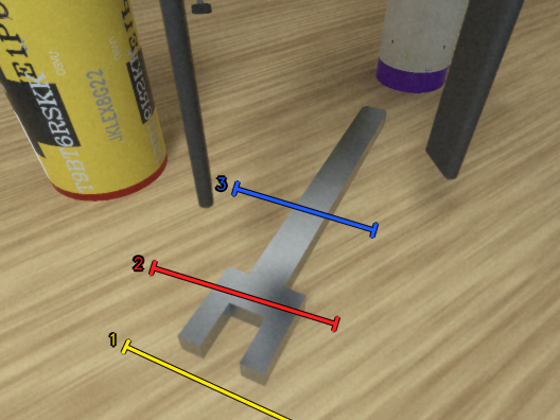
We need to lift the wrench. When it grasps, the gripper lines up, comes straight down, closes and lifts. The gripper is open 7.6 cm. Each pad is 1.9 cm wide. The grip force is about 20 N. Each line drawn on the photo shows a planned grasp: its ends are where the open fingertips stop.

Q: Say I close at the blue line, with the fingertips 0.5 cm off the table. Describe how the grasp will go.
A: It's held firmly, and lifts cleanly.
